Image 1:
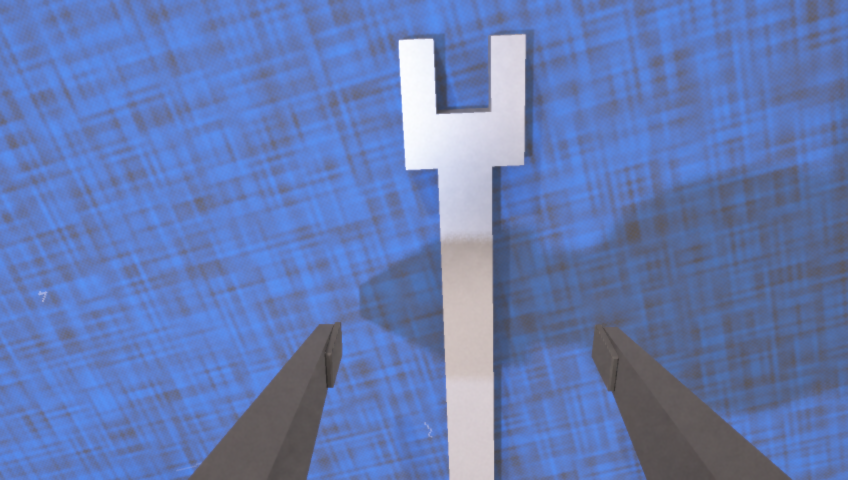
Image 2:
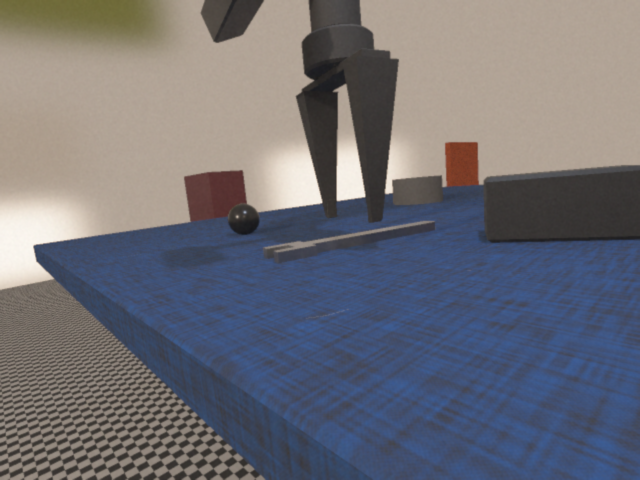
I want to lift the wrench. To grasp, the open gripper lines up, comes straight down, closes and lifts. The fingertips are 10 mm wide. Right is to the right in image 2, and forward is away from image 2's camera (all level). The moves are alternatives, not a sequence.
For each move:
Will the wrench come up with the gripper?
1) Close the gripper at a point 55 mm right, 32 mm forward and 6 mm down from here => No
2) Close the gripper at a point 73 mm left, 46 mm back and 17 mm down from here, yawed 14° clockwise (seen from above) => No
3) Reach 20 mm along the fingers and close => Yes
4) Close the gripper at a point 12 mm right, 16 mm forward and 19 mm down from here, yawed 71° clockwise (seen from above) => No
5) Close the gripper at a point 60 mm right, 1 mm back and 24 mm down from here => No
